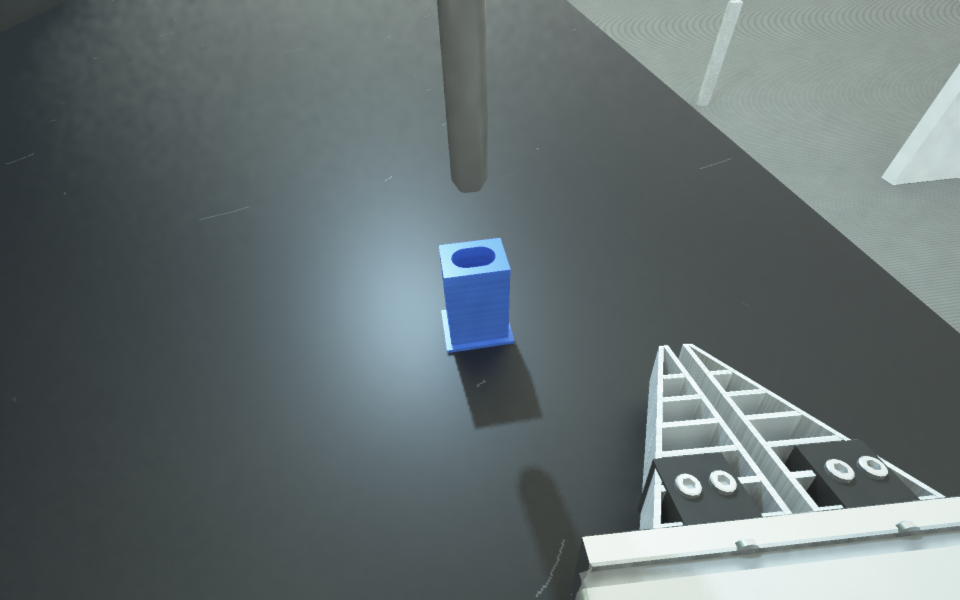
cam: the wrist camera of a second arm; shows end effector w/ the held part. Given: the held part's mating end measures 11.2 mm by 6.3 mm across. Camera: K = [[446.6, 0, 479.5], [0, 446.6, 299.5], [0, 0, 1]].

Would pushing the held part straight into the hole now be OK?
Yes. It's lined up and straight, so guide it straight in.
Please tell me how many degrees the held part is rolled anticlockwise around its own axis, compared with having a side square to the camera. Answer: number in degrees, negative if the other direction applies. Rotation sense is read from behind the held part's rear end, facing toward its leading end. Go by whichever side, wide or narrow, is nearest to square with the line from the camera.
6
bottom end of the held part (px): (470, 189)
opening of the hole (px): (473, 257)
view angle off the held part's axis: 58°
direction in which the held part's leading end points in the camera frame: [0.03, 0.70, 0.71]
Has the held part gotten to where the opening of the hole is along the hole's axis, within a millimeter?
no
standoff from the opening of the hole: 27.0 mm
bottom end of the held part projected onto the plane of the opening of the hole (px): (473, 256)
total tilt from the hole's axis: 0°
